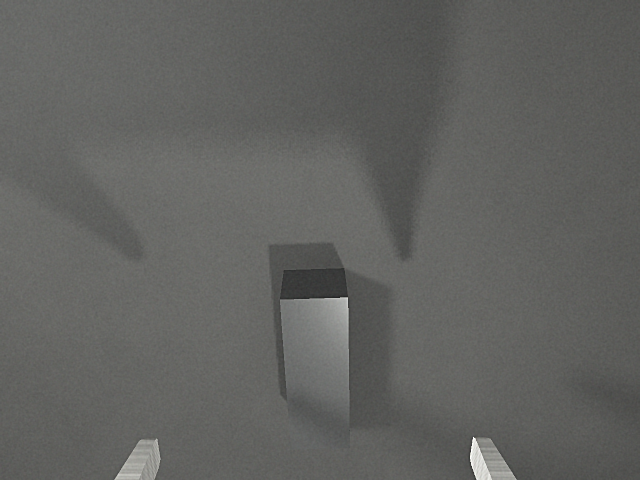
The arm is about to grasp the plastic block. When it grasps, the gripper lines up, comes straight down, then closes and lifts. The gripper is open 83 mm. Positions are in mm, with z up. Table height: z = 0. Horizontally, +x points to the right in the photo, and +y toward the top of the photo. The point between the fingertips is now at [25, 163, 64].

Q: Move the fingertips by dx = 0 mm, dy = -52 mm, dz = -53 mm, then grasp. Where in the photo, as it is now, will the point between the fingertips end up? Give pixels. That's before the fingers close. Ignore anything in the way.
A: [315, 445]

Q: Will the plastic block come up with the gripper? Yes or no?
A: No
